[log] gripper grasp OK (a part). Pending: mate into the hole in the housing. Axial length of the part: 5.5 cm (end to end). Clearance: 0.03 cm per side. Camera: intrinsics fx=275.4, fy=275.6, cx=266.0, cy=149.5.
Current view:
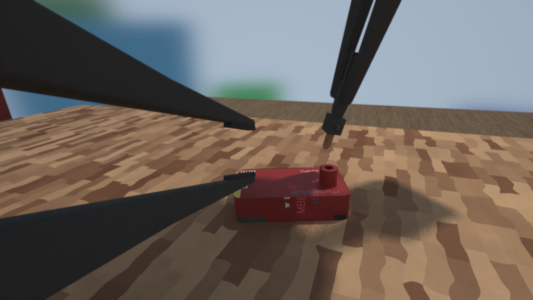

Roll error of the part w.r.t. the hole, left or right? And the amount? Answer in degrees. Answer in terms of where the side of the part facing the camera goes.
Can't tell exactly from this view: probably between 12° left and 46° right. A closer look or another angle would help.

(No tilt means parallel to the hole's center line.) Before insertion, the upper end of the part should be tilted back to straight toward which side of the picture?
Left

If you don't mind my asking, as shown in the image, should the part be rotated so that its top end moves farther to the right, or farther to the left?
Its top end should move 15° farther to the left.

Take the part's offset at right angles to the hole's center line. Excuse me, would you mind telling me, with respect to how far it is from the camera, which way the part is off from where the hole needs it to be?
Too far from the camera

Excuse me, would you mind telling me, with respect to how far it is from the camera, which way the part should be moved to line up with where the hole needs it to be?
Nearer the camera

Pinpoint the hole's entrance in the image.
(328, 167)

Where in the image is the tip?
(325, 148)

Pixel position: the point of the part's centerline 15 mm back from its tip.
(333, 125)

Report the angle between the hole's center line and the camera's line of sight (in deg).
66

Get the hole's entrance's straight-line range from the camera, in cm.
15.3 cm

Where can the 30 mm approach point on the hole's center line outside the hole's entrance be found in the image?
(331, 112)

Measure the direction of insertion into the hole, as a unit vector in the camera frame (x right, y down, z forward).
[0.03, 0.93, 0.36]

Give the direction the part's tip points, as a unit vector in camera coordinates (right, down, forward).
[-0.22, 0.88, 0.42]

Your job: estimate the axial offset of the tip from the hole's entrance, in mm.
4.6

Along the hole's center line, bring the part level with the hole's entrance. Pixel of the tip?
(324, 156)

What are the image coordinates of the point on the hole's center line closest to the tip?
(329, 159)

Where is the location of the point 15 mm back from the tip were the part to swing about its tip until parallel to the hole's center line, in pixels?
(326, 124)
